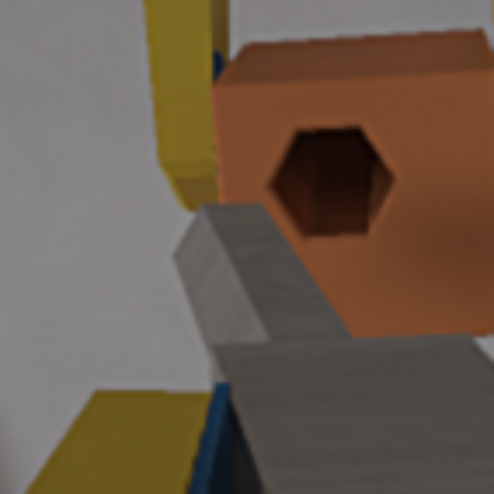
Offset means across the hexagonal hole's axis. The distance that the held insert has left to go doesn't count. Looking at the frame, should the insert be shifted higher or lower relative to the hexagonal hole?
Higher
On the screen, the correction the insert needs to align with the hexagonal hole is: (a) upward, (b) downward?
(a) upward
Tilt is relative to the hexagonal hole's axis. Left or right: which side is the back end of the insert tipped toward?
Right
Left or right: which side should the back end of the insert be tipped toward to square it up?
Left
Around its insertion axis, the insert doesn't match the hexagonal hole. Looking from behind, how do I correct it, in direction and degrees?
Counter-clockwise by 4°
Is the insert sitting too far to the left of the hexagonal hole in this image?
Yes
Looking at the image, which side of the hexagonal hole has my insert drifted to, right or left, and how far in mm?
Left, 9.4 mm
